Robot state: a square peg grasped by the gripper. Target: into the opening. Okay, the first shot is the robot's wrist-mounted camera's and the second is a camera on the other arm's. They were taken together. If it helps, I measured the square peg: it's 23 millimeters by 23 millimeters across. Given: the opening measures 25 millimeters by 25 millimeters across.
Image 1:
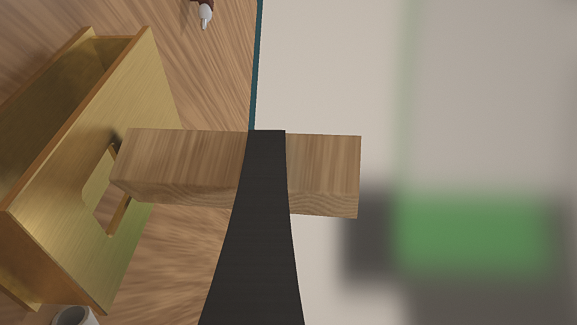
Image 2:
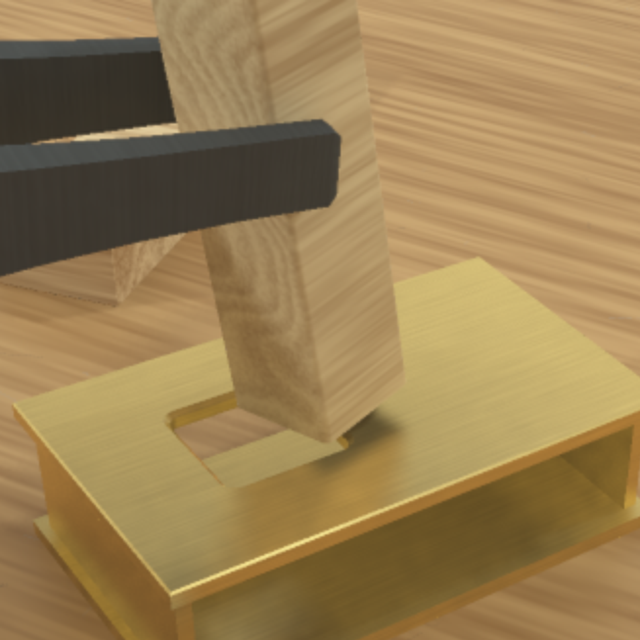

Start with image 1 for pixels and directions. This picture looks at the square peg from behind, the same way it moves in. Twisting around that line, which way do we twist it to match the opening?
Clockwise.
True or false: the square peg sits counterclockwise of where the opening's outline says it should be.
True.
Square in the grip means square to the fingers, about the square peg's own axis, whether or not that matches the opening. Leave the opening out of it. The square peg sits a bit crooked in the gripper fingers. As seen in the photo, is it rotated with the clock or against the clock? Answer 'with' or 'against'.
against
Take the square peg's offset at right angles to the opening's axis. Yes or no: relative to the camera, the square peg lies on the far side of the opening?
Yes
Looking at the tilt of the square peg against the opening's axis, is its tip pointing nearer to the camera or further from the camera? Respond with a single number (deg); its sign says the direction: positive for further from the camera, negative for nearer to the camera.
6
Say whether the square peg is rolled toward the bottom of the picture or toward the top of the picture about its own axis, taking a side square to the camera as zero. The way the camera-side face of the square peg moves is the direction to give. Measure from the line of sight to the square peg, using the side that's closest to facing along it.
Up
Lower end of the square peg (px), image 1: (134, 165)
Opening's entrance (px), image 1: (112, 190)
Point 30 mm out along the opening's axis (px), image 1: (190, 192)
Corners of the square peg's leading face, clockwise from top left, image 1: (128, 126), (155, 154), (139, 203), (107, 179)
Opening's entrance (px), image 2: (258, 429)
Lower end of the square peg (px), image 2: (322, 393)
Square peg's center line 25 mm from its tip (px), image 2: (302, 277)
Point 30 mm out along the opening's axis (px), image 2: (249, 286)
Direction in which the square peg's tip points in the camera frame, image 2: [0.05, 0.76, 0.64]
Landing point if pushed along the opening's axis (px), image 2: (322, 408)
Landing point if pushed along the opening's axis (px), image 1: (126, 165)
